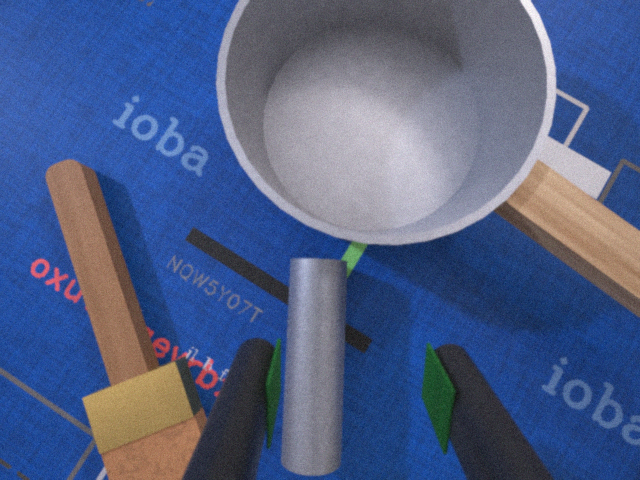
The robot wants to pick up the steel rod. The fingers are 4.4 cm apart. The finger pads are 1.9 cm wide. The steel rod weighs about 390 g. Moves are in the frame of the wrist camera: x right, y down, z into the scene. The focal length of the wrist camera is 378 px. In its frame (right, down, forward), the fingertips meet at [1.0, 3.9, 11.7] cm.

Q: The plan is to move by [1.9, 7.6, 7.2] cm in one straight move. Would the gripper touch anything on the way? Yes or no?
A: Yes
